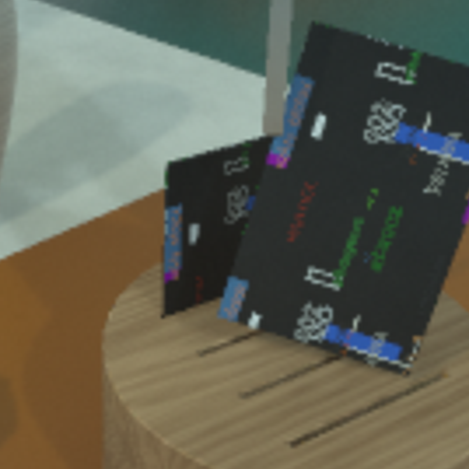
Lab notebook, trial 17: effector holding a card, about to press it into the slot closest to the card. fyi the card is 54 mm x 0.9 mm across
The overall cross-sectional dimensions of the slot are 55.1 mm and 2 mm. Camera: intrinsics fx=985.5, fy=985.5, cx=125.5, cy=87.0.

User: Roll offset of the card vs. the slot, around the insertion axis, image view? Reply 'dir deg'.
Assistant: cw 40
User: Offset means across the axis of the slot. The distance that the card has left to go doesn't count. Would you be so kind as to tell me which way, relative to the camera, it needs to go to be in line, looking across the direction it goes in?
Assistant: Away from the camera
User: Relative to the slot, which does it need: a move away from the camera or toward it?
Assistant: away
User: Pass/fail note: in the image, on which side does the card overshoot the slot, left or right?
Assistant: Left
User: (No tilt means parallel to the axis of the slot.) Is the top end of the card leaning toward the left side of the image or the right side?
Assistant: Right side
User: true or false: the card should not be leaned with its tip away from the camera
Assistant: false
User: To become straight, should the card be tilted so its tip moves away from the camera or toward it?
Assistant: It should be tilted so its tip moves away from the camera.
